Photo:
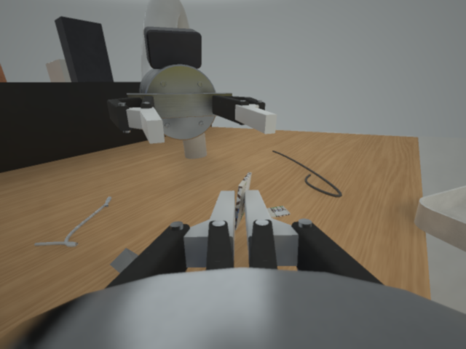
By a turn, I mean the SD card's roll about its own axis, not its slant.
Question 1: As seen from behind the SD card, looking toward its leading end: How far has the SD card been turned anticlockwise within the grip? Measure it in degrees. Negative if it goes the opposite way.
-9

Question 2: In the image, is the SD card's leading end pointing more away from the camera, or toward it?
away

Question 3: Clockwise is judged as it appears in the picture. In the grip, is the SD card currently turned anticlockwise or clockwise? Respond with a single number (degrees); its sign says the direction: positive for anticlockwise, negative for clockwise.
-9
